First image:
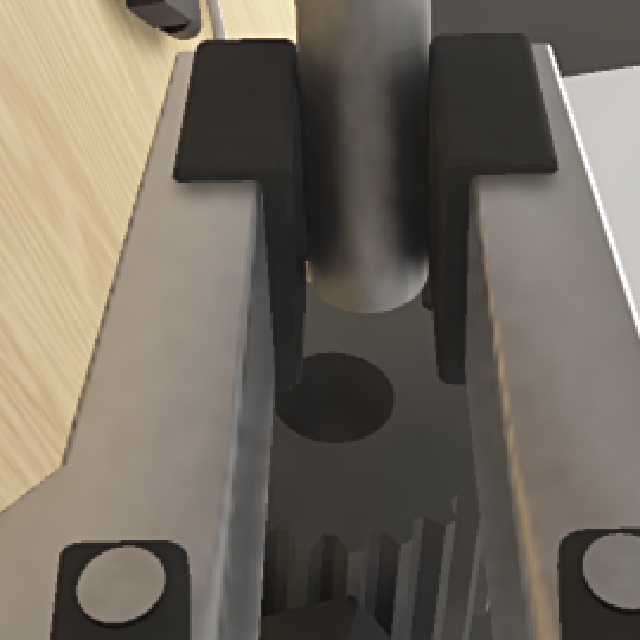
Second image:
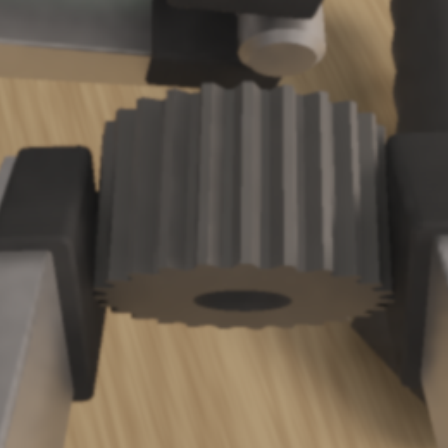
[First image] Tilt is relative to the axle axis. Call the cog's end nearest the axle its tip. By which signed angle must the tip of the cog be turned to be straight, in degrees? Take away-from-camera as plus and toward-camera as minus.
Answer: -2°
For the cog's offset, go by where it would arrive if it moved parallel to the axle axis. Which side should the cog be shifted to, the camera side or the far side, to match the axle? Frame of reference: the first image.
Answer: The far side, 4.7 mm.
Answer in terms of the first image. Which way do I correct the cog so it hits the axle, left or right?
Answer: right
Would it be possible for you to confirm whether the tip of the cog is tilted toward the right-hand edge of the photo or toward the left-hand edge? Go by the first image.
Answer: It is tilted toward the right-hand edge.
